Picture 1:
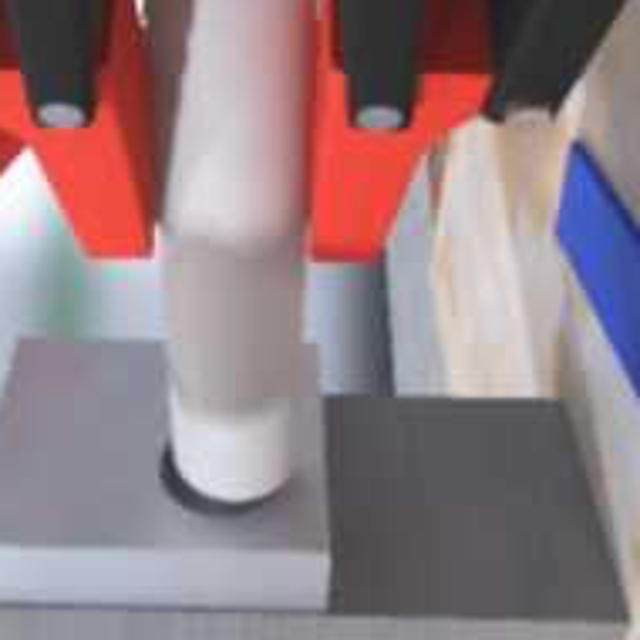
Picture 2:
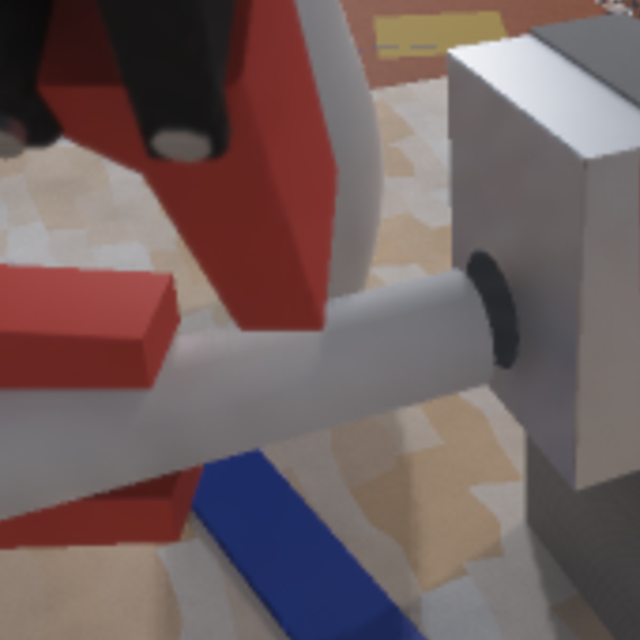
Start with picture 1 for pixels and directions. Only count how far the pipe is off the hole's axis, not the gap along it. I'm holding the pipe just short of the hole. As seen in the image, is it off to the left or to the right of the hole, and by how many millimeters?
To the right, 2.7 mm
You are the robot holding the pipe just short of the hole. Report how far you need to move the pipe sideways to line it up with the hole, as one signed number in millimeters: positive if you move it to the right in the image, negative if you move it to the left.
-2.7 mm
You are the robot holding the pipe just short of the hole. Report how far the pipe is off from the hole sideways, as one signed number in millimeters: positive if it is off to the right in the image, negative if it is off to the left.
+2.7 mm
